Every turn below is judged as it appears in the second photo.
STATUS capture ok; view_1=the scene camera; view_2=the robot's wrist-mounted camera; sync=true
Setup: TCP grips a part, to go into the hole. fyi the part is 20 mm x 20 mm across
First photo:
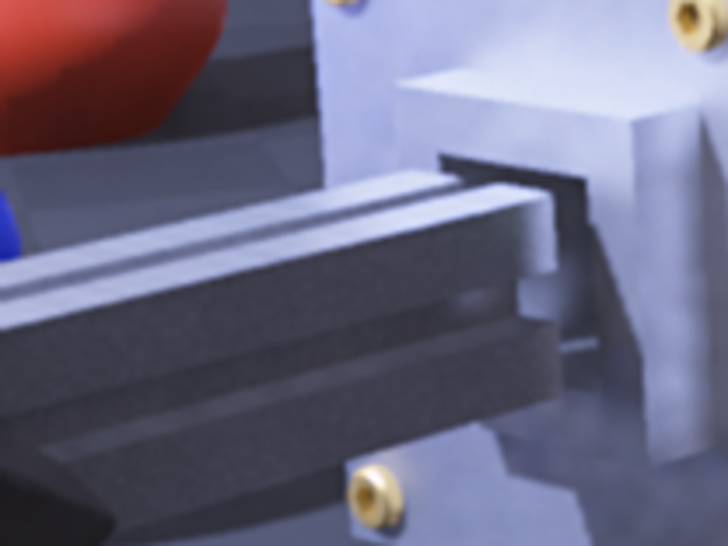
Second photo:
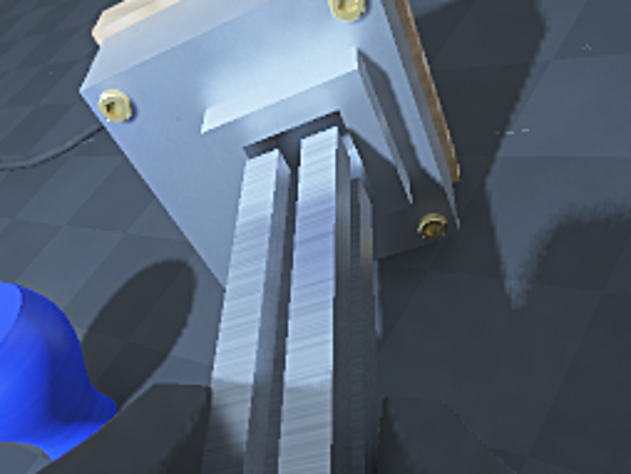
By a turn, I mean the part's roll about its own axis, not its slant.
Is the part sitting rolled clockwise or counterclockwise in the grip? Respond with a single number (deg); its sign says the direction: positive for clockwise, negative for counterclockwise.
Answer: -27
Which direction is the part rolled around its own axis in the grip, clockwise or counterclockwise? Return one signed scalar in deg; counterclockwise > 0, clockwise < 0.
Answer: 27
